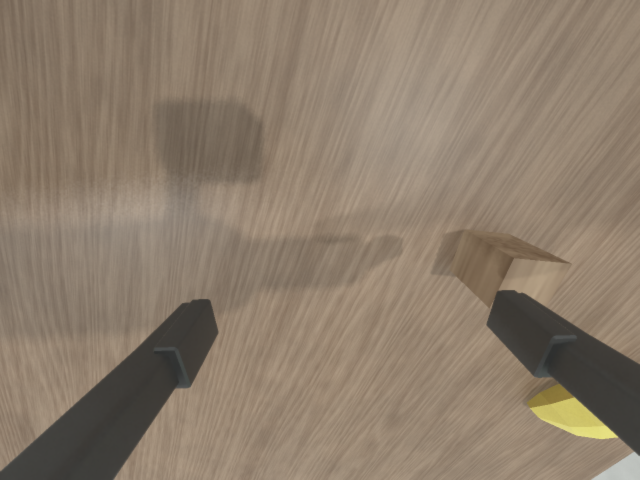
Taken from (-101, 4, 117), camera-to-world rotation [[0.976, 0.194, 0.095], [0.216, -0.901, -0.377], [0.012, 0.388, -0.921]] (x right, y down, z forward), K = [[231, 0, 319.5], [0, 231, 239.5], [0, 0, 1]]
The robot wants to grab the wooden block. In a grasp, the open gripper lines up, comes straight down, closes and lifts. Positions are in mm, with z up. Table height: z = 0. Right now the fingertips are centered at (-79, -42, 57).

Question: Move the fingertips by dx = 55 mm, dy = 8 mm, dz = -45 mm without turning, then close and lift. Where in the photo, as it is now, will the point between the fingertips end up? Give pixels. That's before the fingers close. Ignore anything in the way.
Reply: (448, 259)

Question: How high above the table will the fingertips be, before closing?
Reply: 12 mm

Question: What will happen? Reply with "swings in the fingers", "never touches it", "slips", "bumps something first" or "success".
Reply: success
